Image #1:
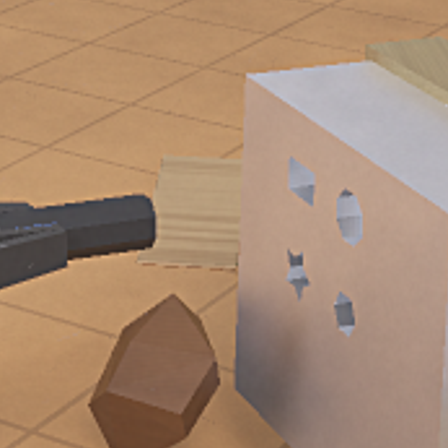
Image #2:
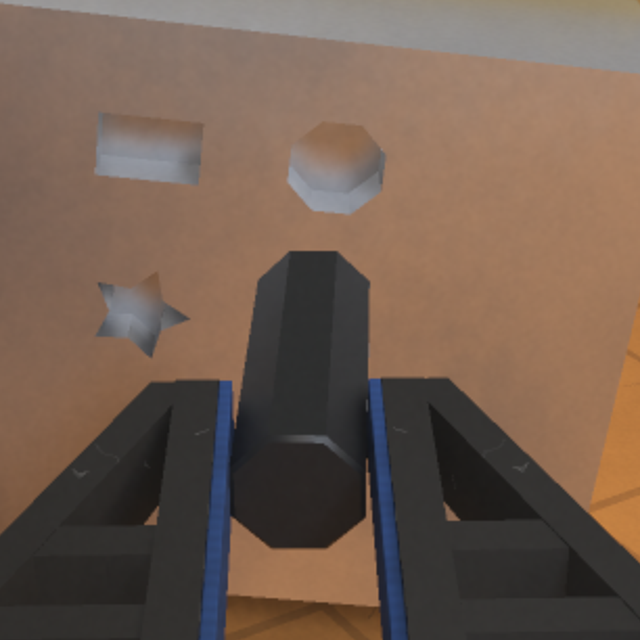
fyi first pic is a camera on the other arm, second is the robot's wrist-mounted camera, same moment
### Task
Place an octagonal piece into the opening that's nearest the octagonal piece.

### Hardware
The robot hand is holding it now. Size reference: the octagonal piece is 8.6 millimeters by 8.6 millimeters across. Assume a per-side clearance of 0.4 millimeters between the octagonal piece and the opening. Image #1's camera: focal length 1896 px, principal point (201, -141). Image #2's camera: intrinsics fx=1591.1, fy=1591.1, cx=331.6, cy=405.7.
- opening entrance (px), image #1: (349, 217)
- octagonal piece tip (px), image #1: (148, 220)
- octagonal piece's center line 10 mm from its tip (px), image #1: (92, 228)
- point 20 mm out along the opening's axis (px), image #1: (247, 232)
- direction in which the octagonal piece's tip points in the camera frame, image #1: [0.93, -0.06, 0.36]
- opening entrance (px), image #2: (336, 168)
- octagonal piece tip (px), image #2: (314, 299)
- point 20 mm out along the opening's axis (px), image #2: (342, 252)
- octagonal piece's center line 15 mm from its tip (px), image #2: (305, 397)
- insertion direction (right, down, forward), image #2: [-0.02, -0.50, 0.87]
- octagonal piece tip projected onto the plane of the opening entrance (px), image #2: (308, 132)
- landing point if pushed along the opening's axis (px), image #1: (341, 193)
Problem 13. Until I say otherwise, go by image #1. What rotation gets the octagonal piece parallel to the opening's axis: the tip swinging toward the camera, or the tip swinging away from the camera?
away
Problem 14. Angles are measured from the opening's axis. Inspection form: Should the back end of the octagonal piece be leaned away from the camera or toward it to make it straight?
The back end should be leaned 3° toward the camera.
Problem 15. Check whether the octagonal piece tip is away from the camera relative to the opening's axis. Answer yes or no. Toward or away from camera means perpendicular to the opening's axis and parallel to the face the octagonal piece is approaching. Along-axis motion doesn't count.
yes
